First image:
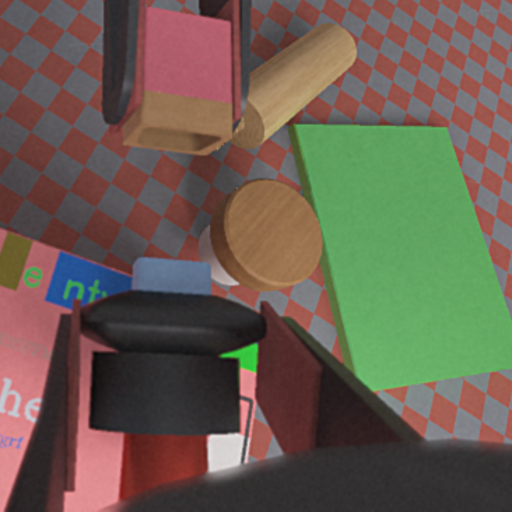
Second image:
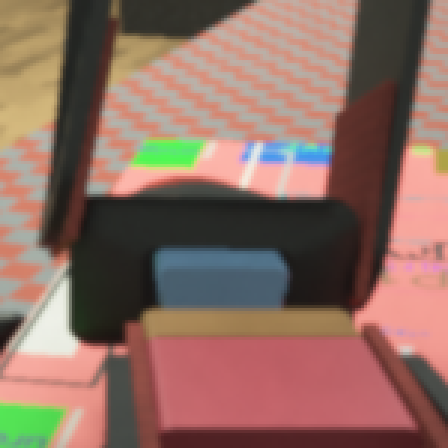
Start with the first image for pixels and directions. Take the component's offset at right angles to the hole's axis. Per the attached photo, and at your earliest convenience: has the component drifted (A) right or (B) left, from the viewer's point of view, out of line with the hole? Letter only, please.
B
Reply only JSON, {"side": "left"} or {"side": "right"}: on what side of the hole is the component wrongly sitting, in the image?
{"side": "left"}
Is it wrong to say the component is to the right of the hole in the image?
Yes
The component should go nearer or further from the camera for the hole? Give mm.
Nearer, 1.3 mm.
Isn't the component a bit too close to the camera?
No
